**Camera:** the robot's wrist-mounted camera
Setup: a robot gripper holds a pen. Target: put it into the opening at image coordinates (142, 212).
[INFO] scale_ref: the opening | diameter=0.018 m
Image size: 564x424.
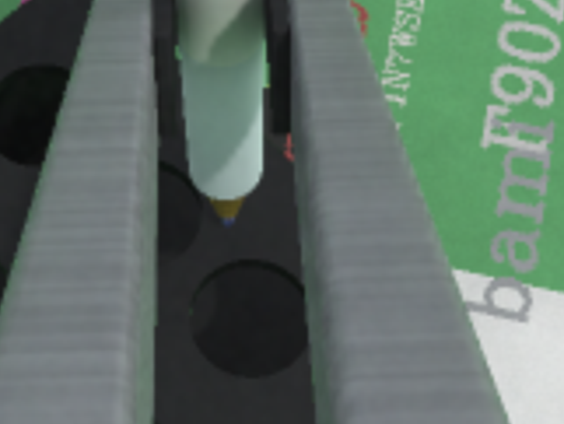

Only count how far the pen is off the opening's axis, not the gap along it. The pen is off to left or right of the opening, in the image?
Right

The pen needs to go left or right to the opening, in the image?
Left

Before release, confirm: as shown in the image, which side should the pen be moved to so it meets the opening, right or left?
Left

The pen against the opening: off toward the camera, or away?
toward the camera

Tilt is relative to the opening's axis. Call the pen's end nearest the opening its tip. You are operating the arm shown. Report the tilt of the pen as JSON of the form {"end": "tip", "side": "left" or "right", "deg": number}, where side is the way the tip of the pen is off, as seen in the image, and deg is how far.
{"end": "tip", "side": "right", "deg": 2}

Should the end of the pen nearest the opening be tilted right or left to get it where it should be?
left

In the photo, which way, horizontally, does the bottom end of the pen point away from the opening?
Right
